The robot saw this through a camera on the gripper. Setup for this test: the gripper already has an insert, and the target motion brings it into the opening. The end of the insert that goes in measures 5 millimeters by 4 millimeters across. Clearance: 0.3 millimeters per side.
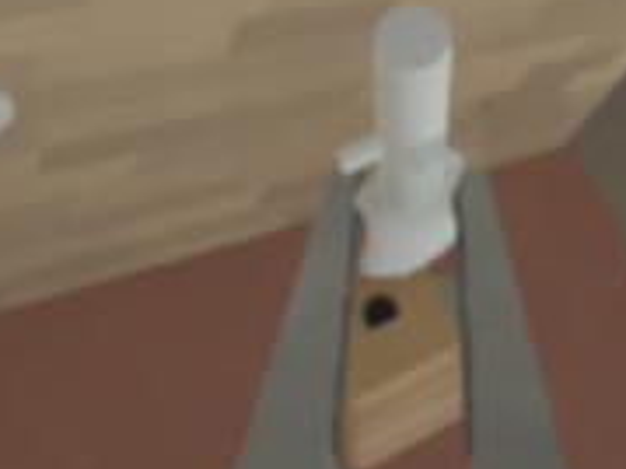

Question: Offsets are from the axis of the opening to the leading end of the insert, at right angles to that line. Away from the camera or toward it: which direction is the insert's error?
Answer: Away from the camera.
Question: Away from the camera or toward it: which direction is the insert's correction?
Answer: Toward the camera.
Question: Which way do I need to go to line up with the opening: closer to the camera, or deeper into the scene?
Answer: Closer to the camera.
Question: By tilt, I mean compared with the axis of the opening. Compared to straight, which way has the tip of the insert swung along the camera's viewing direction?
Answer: Away from the camera
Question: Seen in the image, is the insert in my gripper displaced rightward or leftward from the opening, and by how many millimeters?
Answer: Rightward, 4.3 mm
